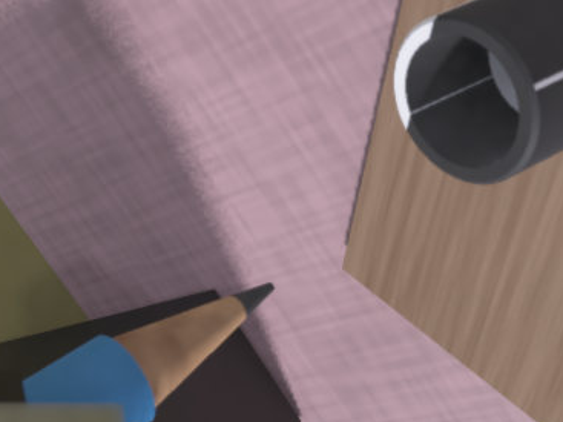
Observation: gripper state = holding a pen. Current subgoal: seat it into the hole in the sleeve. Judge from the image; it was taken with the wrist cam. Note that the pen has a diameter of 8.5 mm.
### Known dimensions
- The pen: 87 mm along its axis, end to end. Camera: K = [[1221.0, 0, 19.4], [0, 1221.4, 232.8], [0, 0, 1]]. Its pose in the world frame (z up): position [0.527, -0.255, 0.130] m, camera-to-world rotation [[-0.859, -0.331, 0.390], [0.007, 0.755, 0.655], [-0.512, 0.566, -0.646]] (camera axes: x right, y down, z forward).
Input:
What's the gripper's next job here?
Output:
Swing the pen's back end 4° up in the image, pivoting on its leading end. Shift the pen 7.2 mm up in the image and 17.9 mm toward the camera. Then slide it straight in.

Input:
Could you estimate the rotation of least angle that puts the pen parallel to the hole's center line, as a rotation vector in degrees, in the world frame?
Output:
[3, 3, -2]

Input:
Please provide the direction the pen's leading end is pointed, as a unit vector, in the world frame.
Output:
[-0.39, -0.06, -0.92]

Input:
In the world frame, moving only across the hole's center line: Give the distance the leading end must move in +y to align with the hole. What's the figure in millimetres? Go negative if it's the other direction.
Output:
-18.5

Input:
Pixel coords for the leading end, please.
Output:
[271, 286]

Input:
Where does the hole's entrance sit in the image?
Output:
[459, 102]

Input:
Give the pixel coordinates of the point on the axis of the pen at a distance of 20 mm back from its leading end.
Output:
[100, 393]

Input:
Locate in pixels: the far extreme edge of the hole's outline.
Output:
[415, 126]

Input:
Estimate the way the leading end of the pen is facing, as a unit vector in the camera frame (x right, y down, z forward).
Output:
[0.81, -0.44, 0.40]

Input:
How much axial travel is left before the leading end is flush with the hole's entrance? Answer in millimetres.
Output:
12.7 mm

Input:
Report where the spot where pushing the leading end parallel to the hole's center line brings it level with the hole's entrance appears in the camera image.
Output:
[371, 235]
